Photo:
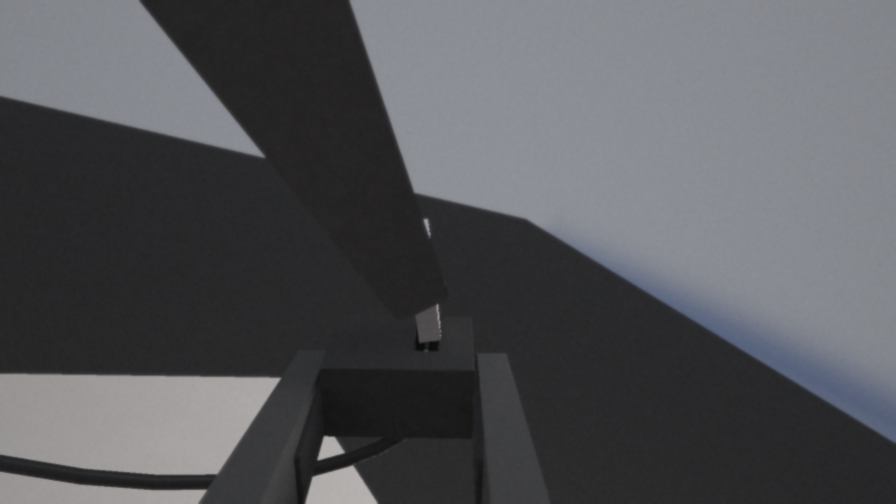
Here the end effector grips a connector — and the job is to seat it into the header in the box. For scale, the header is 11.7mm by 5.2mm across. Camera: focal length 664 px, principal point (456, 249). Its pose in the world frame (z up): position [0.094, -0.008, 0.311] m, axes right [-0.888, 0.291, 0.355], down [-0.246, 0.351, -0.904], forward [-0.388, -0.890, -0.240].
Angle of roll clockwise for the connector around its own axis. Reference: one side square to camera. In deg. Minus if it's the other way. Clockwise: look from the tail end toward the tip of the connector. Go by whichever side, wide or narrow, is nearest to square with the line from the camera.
+2
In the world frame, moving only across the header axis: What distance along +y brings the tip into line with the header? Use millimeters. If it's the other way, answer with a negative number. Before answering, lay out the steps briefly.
Move right ≈ -0.6 mm, along [-0.91, 0.26, 0.34]
Move farther from the camera ≈ -1.5 mm, along [-0.24, -0.97, 0.09]
y: -0.6 × 0.26 + -1.5 × -0.97 = 1.3 mm
So: +1.3
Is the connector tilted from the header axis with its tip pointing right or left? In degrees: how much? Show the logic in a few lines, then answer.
Tip at (429, 329)
10 mm back along its center line: (423, 287)
If it were straight, that would be at (429, 286)
The difference has a component of 6.0 px left
At about 4.82 px/mm, that's 6.0 / 4.82 = 1.2 mm
Its tail end leans asin(1.2 / 10) = 7° that way, so its tip points right
So: 7 degrees right
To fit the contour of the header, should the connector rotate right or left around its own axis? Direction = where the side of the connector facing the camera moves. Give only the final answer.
Left
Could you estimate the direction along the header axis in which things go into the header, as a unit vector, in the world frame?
[-0.35, 0.00, -0.94]
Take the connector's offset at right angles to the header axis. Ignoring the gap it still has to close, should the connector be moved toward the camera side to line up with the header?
Yes
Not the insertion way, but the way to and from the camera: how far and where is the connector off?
1.5 mm too far from the camera
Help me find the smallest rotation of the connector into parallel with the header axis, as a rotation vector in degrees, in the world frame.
[-1, -7, 1]
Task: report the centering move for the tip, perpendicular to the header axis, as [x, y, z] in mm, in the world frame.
[0.9, 1.3, -0.3]
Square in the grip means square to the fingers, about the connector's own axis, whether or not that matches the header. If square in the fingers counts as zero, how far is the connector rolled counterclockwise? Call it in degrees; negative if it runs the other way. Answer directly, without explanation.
-5
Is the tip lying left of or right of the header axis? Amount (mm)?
0.6 mm right
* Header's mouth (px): (426, 337)
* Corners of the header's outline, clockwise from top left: (416, 324), (439, 324), (438, 351), (412, 351)
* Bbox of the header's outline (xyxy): [412, 324, 439, 351]
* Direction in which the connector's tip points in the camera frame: [0.10, 0.92, 0.37]
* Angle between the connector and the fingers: 19 degrees
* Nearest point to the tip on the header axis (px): (426, 333)
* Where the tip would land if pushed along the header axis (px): (429, 334)
